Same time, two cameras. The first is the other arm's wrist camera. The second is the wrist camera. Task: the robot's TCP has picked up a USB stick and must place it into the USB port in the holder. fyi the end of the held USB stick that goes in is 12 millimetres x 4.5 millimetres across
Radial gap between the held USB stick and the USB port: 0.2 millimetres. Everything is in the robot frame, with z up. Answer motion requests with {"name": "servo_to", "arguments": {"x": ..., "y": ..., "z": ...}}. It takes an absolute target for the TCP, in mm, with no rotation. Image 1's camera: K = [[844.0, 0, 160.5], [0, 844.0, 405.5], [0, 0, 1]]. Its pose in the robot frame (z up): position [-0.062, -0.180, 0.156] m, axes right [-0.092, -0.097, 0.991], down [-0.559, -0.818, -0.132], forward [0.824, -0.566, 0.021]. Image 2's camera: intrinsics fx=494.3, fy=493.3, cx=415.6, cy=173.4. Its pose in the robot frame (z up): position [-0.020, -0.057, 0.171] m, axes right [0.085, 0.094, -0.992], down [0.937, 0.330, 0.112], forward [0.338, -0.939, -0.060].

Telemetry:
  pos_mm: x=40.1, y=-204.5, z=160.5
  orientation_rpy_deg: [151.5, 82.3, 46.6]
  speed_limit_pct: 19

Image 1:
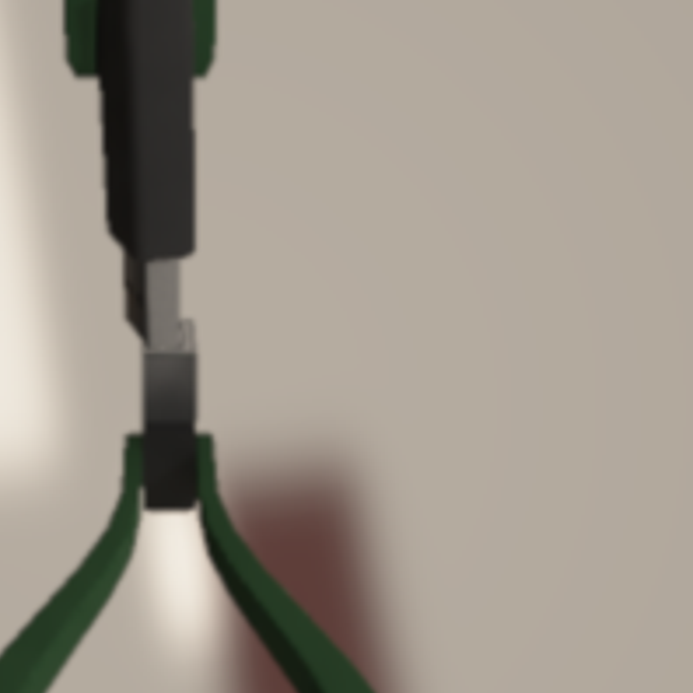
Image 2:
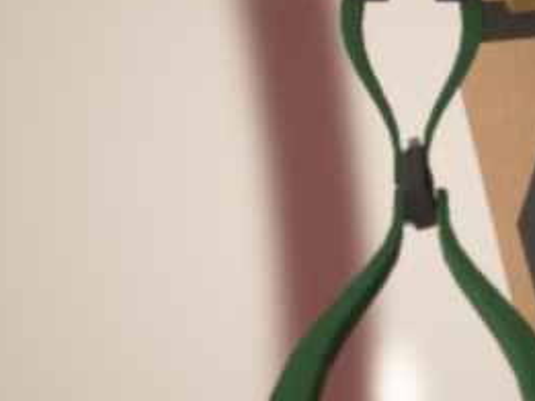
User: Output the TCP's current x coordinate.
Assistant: 40.1 mm
